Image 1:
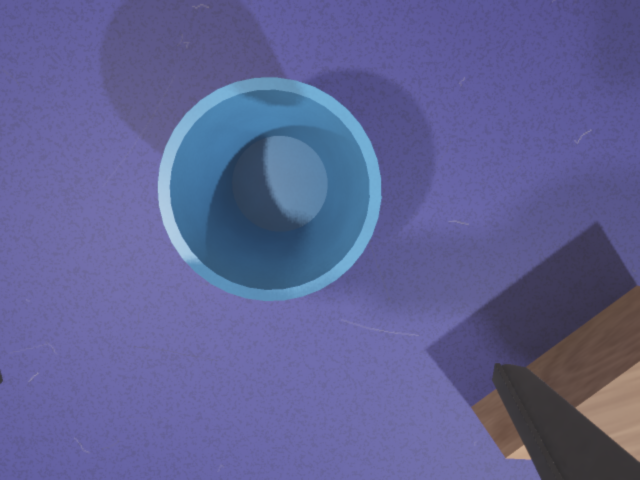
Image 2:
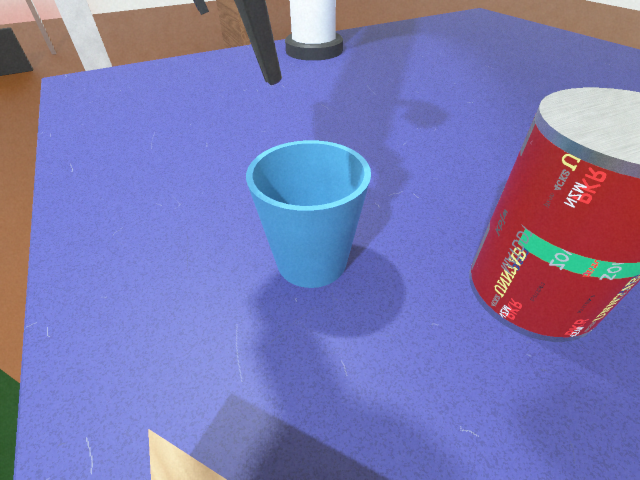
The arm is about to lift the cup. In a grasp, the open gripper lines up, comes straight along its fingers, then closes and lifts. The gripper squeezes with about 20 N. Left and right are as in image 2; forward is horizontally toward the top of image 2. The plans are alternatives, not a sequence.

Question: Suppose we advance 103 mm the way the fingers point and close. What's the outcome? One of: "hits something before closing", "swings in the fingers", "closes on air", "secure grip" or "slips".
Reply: secure grip

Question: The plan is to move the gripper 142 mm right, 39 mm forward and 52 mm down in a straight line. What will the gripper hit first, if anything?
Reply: The can
